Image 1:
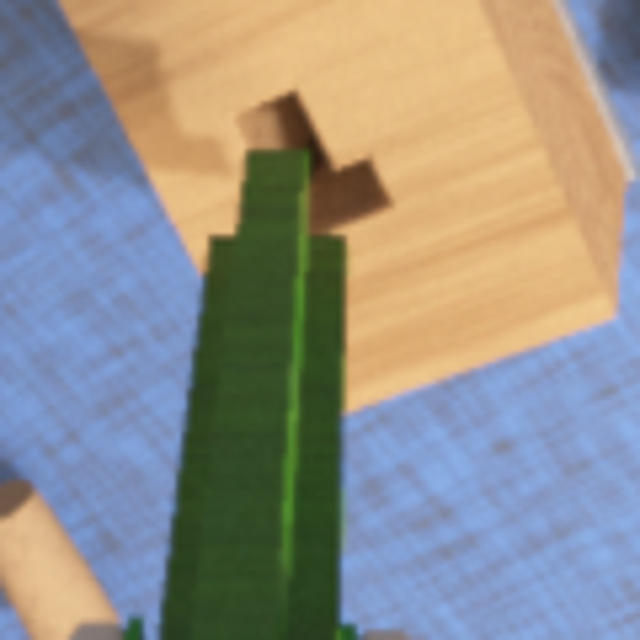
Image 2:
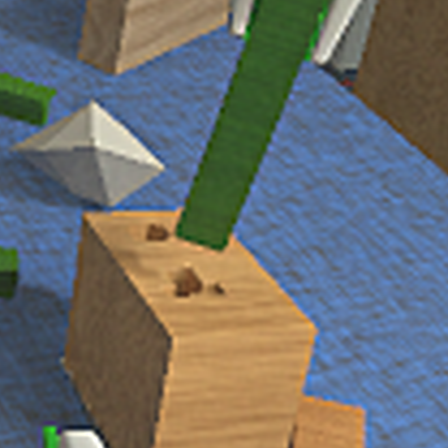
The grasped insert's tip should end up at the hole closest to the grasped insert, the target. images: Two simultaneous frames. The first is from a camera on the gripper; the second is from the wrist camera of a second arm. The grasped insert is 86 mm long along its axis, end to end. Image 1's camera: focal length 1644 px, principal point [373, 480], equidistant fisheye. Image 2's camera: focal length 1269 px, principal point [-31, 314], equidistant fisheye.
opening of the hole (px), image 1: [294, 167]
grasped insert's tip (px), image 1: [277, 207]
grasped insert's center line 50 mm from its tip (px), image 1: [248, 574]
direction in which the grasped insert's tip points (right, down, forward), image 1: [0.00, -0.68, 0.73]
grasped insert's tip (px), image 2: [201, 229]
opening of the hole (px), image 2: [186, 280]
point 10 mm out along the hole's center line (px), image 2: [192, 247]
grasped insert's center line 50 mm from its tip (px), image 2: [260, 78]
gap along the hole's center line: 15.2 mm
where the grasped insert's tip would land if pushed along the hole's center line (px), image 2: [192, 280]
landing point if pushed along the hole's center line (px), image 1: [308, 161]
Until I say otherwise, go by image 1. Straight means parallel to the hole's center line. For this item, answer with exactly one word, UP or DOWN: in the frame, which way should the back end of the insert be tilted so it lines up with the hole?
UP
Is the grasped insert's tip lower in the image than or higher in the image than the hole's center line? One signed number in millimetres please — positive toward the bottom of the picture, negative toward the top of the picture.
-0.8
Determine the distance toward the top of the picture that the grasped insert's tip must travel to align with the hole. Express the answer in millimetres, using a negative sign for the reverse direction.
-0.8
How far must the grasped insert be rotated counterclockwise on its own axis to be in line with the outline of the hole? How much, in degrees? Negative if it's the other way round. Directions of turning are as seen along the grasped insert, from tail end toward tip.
+26
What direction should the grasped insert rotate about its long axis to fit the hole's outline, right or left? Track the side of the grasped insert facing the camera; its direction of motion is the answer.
left
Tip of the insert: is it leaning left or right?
Left.
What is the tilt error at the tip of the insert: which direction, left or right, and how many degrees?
Left, 9°
